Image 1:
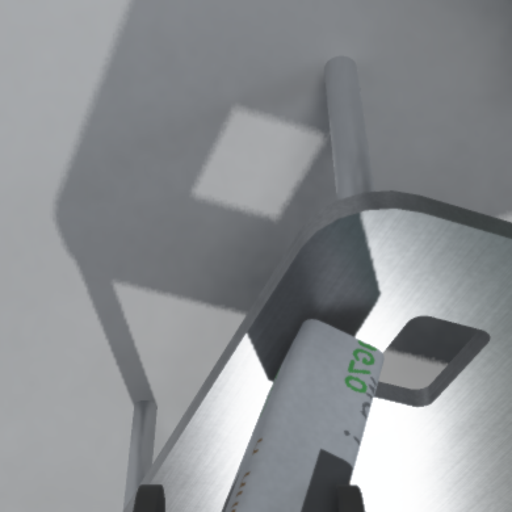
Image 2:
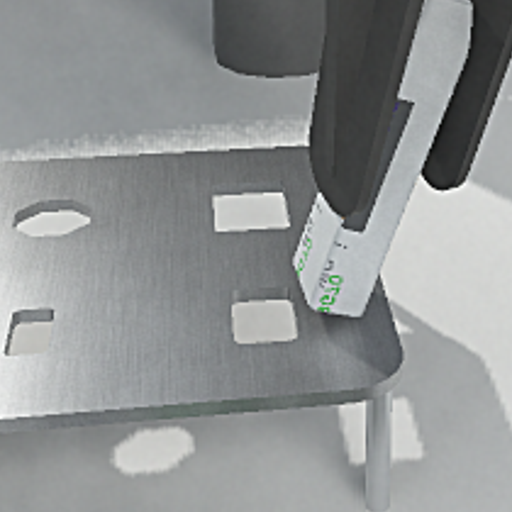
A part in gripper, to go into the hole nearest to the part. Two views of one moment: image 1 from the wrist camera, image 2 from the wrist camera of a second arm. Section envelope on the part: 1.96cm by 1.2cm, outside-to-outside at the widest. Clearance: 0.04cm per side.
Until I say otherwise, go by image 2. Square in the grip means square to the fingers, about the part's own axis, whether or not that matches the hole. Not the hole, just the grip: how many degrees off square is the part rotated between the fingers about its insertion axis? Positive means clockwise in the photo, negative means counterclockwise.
17°

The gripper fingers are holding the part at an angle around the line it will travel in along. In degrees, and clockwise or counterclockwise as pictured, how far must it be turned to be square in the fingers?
17 degrees, counterclockwise

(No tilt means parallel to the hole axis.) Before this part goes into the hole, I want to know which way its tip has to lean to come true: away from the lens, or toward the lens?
Away from the lens

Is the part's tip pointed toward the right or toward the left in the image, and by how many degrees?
Toward the left, 19°

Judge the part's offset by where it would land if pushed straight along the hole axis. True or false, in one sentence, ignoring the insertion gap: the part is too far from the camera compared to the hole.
True, it is too far from the camera.

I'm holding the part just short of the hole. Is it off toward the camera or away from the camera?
It's off away from the camera.

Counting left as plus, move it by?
13.0 mm

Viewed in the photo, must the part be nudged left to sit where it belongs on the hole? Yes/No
Yes

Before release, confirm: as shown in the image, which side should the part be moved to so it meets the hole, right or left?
Left

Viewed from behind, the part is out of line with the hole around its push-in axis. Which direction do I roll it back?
Clockwise

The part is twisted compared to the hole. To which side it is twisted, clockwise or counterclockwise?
Counterclockwise
